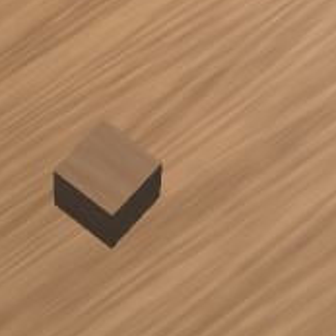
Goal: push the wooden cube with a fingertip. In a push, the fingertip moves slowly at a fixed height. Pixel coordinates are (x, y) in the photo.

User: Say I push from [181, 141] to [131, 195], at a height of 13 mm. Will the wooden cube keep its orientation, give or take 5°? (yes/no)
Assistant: no
